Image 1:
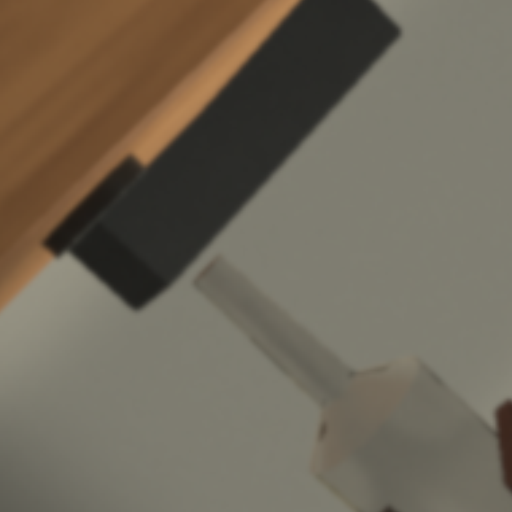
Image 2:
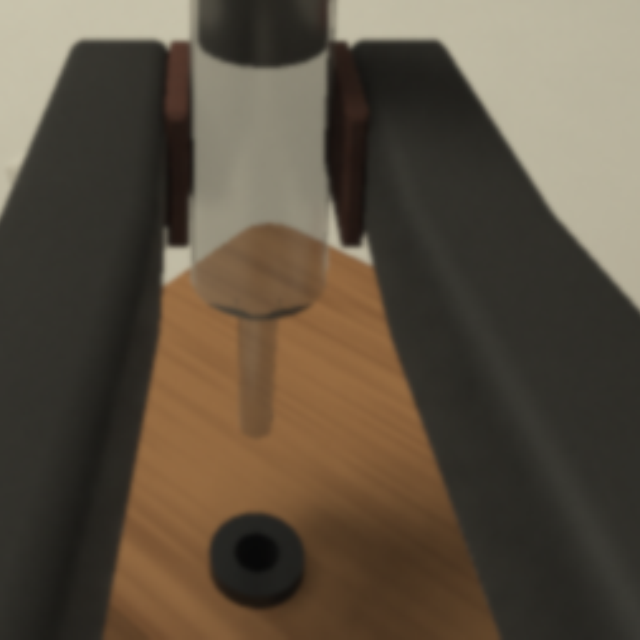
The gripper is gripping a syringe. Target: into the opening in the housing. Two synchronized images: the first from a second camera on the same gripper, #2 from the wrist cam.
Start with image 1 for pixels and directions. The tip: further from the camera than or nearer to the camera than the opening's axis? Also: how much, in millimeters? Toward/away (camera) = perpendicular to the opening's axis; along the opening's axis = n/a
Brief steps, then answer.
Image 1: tip at [206, 268], opening at [103, 213]
Image 2: tip at [255, 425], opening at [256, 552]
Let g be the gap along the axis, d the offset away from image 1's camera, and s the offset downward in image 1
s ≈ -2.3 mm
In image 1 it looks 8.9 mm out along the axis: 1.0 g + 0.02 d = 8.9
In image 2 it looks 11.0 mm out along the axis: 0.67 g + 0.71 d - 0.21 s = 11.0
Solving: g = 8.8 mm, d = 6.5 mm
So: further, 6.5 mm
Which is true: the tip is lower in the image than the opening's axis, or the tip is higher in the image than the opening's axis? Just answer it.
higher
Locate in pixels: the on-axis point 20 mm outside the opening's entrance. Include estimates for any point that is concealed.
[297, 391]
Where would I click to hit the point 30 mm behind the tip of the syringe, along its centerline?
[462, 504]
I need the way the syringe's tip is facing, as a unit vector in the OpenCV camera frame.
[-0.70, -0.68, -0.21]
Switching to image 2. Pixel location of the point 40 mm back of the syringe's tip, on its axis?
[261, 69]
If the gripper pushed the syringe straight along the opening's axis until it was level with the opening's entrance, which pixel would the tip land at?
[254, 494]
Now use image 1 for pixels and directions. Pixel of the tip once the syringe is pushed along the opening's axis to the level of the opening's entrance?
[125, 193]
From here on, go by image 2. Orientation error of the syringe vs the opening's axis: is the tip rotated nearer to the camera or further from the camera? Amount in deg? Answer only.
0°
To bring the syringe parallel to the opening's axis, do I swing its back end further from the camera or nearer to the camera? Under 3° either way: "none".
none
